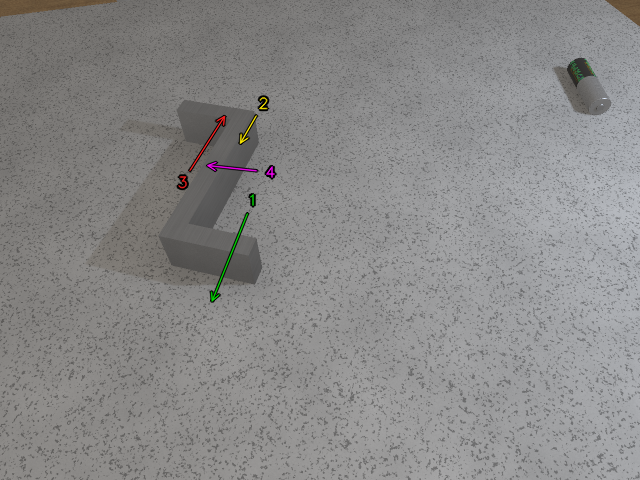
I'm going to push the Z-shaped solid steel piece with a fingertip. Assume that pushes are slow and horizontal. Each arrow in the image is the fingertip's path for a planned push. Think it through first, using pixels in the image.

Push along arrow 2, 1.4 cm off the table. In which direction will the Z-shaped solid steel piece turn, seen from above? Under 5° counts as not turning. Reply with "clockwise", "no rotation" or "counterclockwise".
Center of mass: [215, 182]
Path: [256, 115] to [240, 142]
The line of the push goes through the center of mass.
That leaves almost no lever to turn it.
Answer: no rotation
